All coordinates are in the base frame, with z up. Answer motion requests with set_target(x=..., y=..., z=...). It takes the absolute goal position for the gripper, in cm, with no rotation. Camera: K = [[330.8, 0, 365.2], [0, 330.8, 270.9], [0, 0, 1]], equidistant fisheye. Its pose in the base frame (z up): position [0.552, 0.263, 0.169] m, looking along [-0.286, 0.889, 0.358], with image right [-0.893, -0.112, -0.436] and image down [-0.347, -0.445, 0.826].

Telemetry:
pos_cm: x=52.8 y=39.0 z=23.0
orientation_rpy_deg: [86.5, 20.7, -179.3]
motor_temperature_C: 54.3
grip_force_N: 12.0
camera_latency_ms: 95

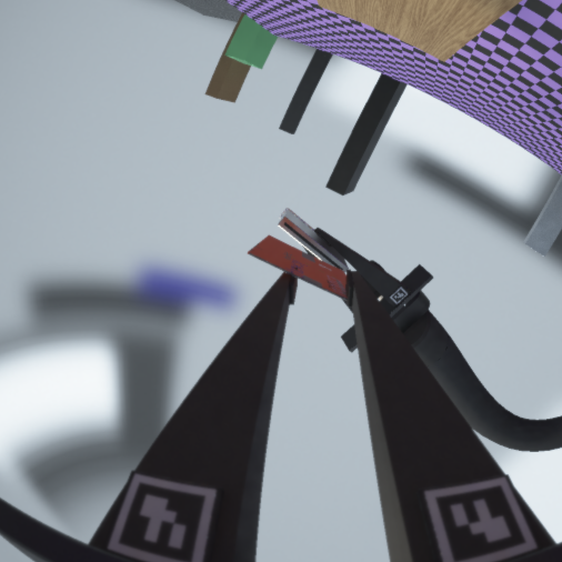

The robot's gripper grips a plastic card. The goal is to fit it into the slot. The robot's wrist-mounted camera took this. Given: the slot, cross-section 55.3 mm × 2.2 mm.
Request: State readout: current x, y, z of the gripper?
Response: x=52.8 y=39.0 z=23.0
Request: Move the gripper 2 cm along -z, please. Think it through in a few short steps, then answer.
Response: Now at x=52.8 y=39.0 z=23.0
Move by x=0.0 y=0.0 z=-2.0
x: 52.8 + 0.0 = 52.8
y: 39.0 + 0.0 = 39.0
z: 23.0 - 2.0 = 21.0
Answer: set_target(x=52.8, y=39.0, z=21.0)
